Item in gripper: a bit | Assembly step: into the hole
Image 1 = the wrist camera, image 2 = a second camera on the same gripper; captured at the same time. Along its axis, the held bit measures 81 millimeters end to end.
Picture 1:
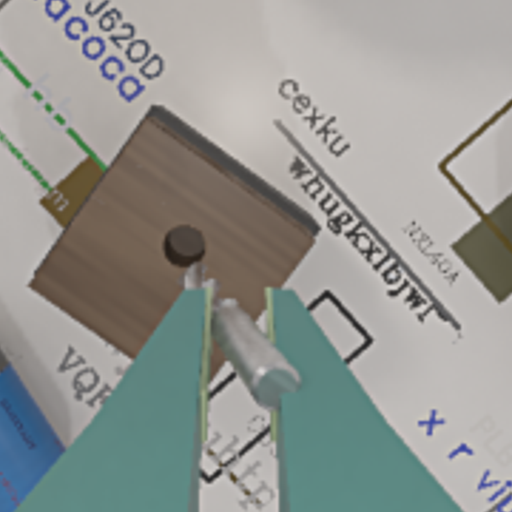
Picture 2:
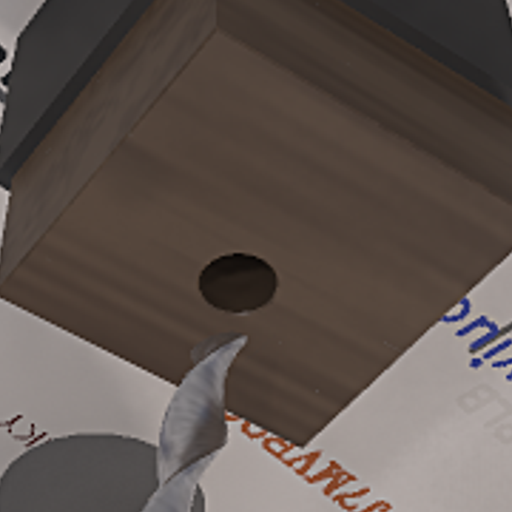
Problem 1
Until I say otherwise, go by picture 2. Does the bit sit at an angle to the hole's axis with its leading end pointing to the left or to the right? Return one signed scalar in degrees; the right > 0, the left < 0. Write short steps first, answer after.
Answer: Leading end at (218,346)
20 mm back along its center line: (181,479)
If it were straight, that would be at (219,488)
The difference has a component of 37.8 px to the left
At about 10.09 px/mm, that's 37.8 / 10.09 = 3.7 mm
Its tail end leans asin(3.7 / 20) = 11° that way, so its leading end points to the right
Final answer: 11
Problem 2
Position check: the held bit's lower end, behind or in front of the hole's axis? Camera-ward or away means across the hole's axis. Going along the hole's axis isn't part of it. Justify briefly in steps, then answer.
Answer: Leading end at (218,346), hole at (238,285)
Gap along the axis ≈ 14.4 mm
Pushed straight in, it lands at (218,259)
Its miss has a component of 26.1 px toward the viewer
Scale that way ≈ 6.39 px/mm
Offset = 26.1 / 6.39 = 4.1 mm
Final answer: In front
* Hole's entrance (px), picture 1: (184,246)
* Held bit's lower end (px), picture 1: (191,274)
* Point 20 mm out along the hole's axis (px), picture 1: (179,258)
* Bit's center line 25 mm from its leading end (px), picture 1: (211,300)
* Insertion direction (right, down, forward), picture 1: [0.00, -0.16, 0.99]
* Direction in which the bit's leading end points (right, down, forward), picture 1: [-0.19, -0.21, 0.96]
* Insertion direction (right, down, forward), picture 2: [0.01, -0.57, 0.82]
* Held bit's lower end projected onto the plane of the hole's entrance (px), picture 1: (194,265)
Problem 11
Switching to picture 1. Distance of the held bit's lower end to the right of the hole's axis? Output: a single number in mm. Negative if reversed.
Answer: 2.3
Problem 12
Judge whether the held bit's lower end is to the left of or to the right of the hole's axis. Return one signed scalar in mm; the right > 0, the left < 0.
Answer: 2.3
